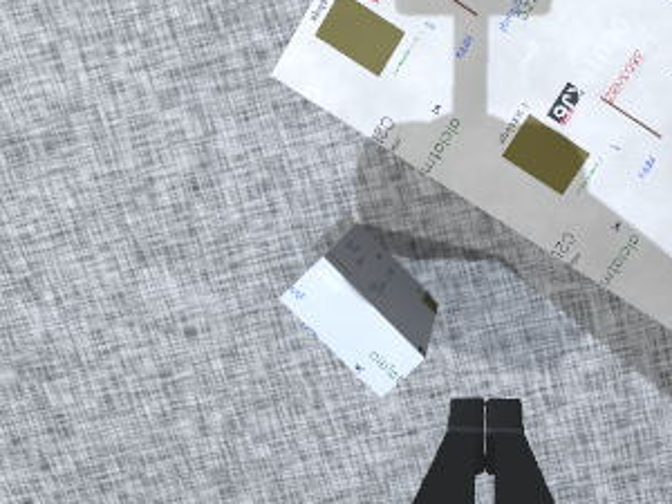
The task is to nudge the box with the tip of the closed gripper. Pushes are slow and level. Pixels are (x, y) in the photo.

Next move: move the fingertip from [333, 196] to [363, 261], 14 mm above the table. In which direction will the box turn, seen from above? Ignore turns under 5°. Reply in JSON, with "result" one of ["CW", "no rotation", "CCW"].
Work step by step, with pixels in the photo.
In the photo, it goes mostly down.
The center of mass is at [368, 301]. Projected to the push's height, it's at [375, 288].
The push's line passes through the center of mass.
Pushing down, through the center of mass, slides it with almost no turn.
Answer: {"result": "no rotation"}
